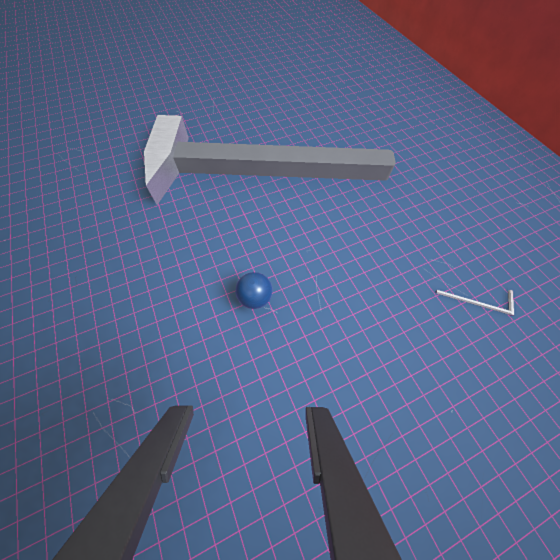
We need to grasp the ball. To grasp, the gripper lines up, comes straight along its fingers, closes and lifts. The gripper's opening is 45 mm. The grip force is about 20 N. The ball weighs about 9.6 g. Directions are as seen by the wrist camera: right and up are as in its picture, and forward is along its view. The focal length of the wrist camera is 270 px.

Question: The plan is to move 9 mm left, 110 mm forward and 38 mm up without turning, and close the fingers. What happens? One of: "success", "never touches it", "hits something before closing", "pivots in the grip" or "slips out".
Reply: slips out

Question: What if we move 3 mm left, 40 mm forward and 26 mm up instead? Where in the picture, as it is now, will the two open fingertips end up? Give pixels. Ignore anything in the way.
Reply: (212, 327) and (293, 328)

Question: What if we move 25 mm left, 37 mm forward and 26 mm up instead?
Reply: (170, 328) and (253, 329)
